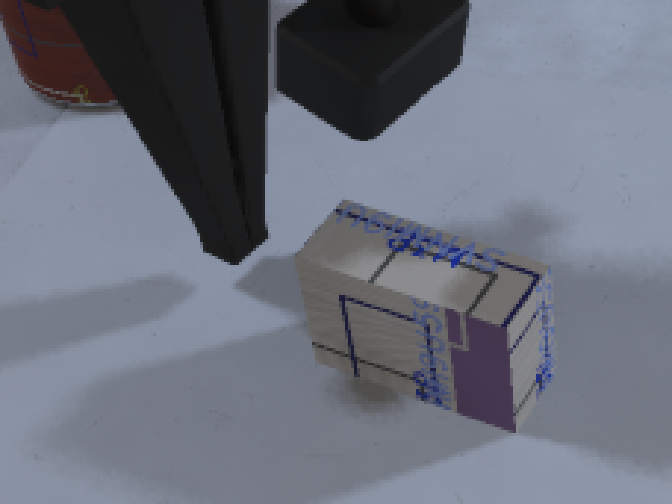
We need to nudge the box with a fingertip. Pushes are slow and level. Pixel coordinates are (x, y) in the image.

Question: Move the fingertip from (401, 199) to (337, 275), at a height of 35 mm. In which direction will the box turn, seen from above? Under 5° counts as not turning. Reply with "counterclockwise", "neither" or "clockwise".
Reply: counterclockwise
